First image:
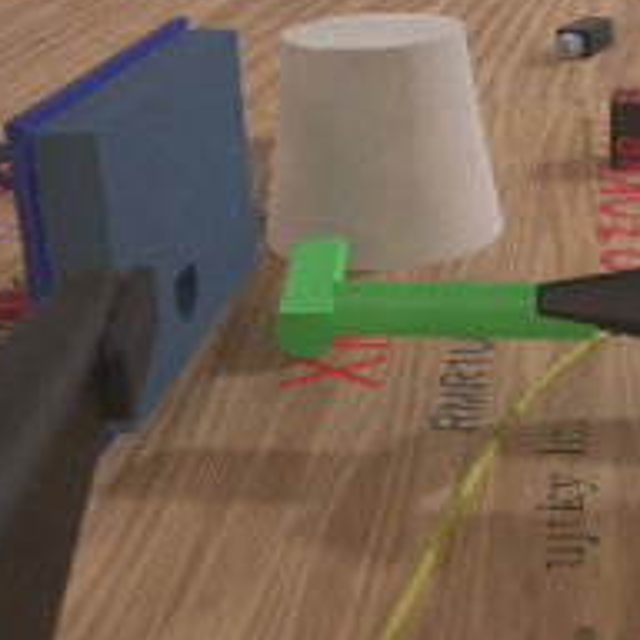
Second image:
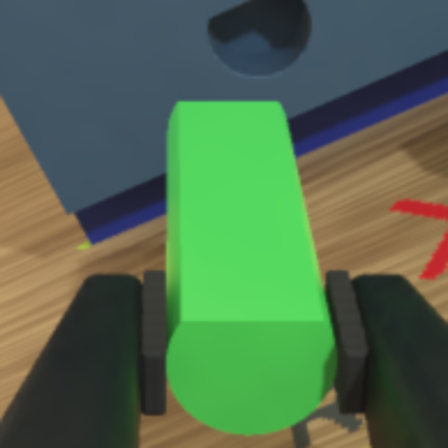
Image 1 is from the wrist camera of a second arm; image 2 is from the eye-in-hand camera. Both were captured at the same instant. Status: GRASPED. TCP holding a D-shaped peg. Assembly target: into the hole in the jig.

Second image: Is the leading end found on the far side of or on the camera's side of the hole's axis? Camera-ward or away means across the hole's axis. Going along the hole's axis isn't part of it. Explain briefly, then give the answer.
The second image: leading end at (227, 133), hole at (259, 28)
The first image: leading end at (338, 301), hole at (187, 289)
Let g be the gap along the axis, d the offset away from the second image's camera, and s the offset to the right in the second image
s ≈ -7.0 mm
In the second image it looks 13.0 mm out along the axis: 0.3 g + 0.95 d + 0.05 s = 13.0
In the first image it looks 35.3 mm out along the axis: 0.95 g + 0.03 d + 0.31 s = 35.3
Solving: g = 39.4 mm, d = 1.6 mm
Answer: Far side
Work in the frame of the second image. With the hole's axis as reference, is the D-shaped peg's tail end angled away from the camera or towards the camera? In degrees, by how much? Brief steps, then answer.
Leading end at (227, 133)
50 mm back along its center line: (246, 312)
If it were straight, that would be at (246, 312)
The difference has a component of 0.0 px towards the camera
At about 8.47 px/mm, that's 0.0 / 8.47 = 0.0 mm
Its tail end leans asin(0.0 / 50) = 0° that way
Answer: 0 degrees
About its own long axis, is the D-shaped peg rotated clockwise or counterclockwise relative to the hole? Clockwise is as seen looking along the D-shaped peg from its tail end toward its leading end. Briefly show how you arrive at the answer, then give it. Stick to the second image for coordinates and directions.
Across its leading end, its midline runs from (168, 133) to (287, 133)
Matched to the hole, that would run from (173, 156) to (282, 109)
So it's rolled about 25° clockwise
Answer: Clockwise
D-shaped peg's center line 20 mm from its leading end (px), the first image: (422, 302)
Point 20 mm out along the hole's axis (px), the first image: (266, 290)
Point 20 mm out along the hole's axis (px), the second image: (267, 68)
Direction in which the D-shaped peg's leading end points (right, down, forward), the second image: [0.00, -0.45, 0.89]
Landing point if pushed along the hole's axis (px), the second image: (218, 44)
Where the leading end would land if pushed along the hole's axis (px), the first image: (177, 299)
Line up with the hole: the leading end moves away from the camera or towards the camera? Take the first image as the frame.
Away
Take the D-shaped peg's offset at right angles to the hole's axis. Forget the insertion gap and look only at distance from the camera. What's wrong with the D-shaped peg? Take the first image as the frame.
Too close to the camera.
